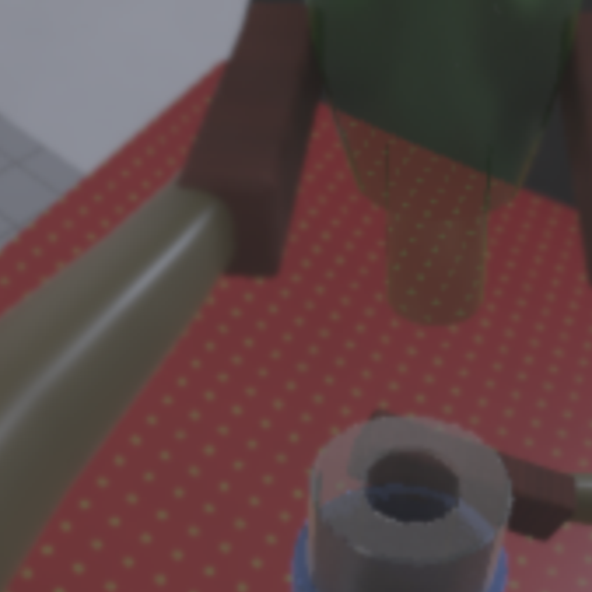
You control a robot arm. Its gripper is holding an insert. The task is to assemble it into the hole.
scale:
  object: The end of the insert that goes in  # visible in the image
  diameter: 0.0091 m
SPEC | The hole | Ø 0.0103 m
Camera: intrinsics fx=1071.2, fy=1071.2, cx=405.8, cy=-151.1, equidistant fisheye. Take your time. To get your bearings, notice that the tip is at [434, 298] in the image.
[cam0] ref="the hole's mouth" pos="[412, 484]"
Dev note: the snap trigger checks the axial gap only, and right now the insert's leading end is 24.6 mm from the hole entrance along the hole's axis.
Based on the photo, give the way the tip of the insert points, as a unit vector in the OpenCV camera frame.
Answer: [-0.01, 0.98, 0.22]
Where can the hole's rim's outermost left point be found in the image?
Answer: [363, 477]
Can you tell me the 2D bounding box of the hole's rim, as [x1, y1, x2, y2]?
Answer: [362, 449, 460, 521]
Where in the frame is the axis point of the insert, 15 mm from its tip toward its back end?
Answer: [438, 162]
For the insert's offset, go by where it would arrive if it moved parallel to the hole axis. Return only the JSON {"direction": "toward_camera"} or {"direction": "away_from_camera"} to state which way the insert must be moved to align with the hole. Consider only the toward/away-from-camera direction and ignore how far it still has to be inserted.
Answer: {"direction": "toward_camera"}
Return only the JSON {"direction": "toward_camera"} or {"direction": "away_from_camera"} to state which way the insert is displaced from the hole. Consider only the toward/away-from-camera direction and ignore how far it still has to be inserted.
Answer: {"direction": "away_from_camera"}
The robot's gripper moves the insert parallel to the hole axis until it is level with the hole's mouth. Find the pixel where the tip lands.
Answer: [412, 464]
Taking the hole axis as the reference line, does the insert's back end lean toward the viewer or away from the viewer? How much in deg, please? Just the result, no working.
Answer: 4 degrees away
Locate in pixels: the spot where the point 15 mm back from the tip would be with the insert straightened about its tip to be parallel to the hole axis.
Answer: [451, 169]
